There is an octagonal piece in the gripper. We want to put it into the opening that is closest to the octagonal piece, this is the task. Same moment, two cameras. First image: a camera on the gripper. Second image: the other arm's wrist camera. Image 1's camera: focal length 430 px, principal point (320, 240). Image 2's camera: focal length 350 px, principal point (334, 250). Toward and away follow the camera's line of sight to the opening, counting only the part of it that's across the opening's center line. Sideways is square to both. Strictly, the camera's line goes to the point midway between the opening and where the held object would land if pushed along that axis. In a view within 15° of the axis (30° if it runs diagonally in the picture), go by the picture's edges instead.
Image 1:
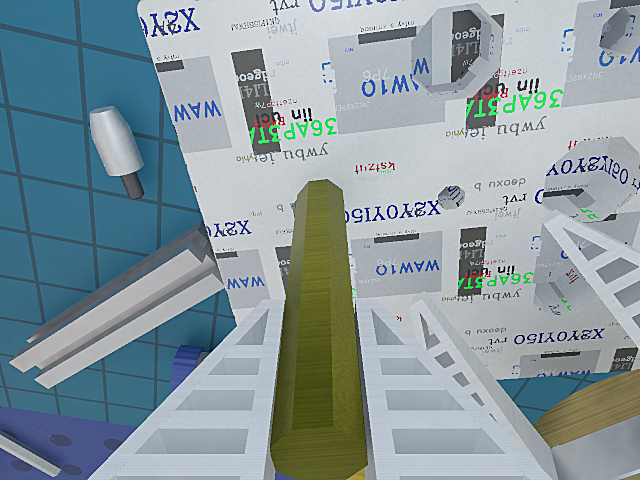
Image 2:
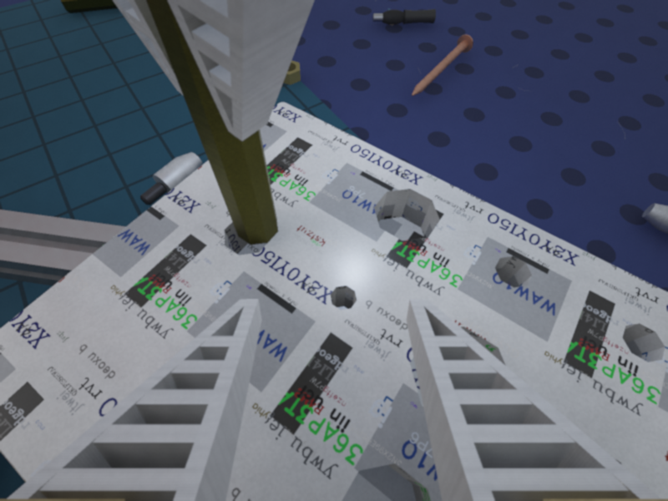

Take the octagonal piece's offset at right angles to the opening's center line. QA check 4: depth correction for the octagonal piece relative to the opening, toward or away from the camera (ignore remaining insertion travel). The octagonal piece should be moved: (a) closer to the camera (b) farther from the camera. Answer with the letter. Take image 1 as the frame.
b
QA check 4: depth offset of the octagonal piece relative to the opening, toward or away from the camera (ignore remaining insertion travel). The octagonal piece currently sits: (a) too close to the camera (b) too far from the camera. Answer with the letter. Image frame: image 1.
a
